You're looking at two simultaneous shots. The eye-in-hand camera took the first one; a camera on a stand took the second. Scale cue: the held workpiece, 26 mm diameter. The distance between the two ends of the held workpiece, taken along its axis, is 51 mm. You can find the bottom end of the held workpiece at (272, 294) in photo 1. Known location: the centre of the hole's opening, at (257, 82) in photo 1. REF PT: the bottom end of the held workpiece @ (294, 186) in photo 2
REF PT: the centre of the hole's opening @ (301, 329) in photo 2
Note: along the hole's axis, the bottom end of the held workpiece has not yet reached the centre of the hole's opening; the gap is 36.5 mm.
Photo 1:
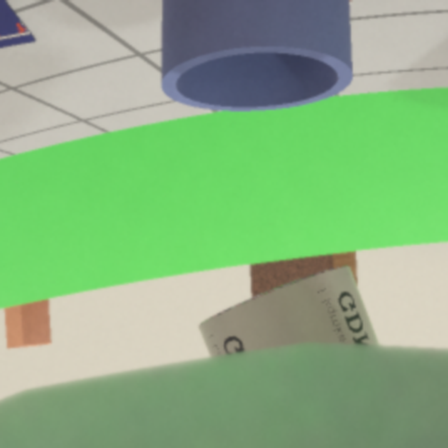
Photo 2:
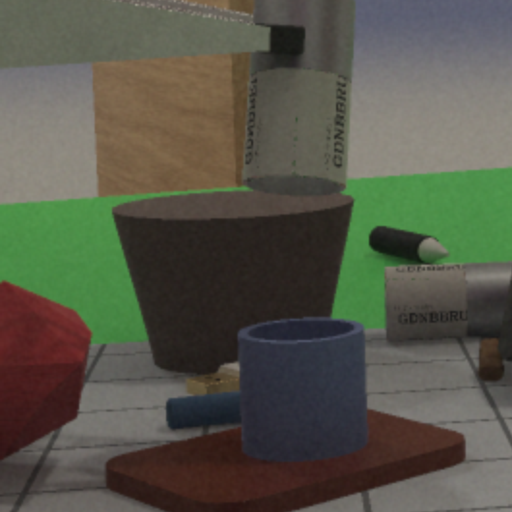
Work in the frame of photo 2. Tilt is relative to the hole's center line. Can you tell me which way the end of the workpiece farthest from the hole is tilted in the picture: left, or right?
Right
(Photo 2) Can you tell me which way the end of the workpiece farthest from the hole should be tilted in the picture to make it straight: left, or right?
Left
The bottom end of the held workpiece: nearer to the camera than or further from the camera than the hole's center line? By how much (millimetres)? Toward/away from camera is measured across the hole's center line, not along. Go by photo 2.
Further, 1.5 mm
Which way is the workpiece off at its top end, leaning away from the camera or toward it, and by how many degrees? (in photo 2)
Away from the camera, 17.5°
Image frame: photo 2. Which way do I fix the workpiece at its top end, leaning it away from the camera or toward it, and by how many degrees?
Toward the camera, 17.5°
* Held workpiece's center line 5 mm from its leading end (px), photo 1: (284, 322)
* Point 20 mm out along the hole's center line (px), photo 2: (298, 252)
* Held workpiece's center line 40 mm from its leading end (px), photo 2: (303, 35)
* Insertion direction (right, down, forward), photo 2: [0.02, 1.00, 0.09]
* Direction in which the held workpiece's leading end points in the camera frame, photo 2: [-0.01, 0.97, -0.23]
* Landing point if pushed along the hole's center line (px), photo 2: (299, 328)
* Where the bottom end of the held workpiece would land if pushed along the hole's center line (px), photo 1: (264, 80)
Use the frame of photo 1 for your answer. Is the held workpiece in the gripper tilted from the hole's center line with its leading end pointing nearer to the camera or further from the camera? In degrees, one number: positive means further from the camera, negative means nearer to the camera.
-0.2
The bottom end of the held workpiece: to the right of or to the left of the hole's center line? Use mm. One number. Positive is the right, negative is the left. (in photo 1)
1.3
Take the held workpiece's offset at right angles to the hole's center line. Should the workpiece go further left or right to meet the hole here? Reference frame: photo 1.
left
